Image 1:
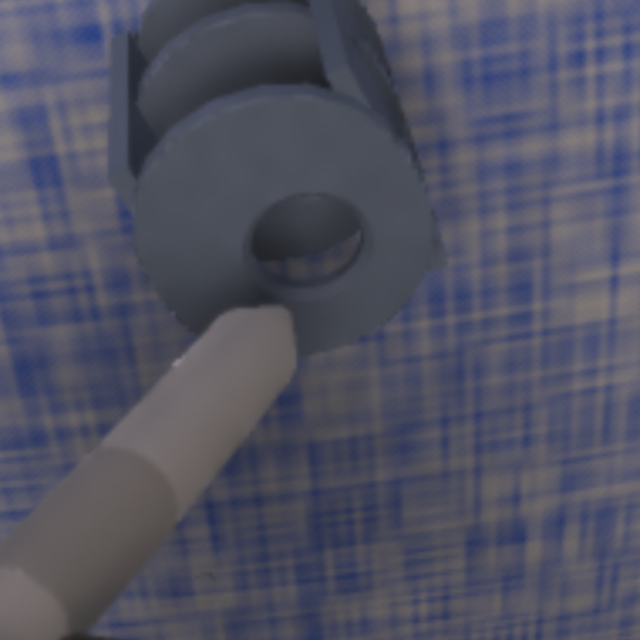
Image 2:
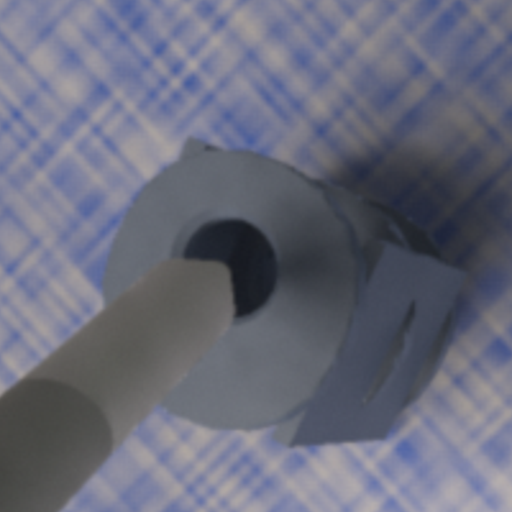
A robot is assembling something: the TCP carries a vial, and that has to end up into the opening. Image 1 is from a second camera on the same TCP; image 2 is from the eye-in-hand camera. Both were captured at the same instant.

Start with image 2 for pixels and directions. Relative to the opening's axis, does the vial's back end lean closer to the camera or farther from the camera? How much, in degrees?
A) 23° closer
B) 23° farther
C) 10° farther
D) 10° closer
D
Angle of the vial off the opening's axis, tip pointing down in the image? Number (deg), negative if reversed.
-26
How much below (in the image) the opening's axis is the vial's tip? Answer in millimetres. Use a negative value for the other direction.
+0.9
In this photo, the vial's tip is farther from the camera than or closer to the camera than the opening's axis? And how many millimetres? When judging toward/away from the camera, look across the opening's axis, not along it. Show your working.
Image 2: tip at [219, 271], opening at [225, 266]
Image 1: tip at [281, 317], opening at [308, 248]
Let g be the gap along the axis, d the offset away from image 2's camera, and s the offset downward in image 2
s ≈ 0.9 mm
In image 2 it looks 0.7 mm out along the axis: 0.49 g + 0.87 d = 0.7
In image 1 it looks 7.7 mm out along the axis: 0.59 g - 0.45 d - 0.67 s = 7.7
Solving: g = 10.3 mm, d = -5.0 mm
Answer: Closer, 5.0 mm
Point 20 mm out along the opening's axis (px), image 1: [323, 348]
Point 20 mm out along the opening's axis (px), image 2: [143, 249]
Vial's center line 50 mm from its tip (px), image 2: [30, 452]
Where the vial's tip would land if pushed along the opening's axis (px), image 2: [257, 279]
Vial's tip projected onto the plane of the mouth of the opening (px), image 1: [275, 267]
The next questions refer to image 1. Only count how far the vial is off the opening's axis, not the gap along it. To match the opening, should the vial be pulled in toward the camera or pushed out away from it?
Pulled in
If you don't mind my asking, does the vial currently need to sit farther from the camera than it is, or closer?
closer
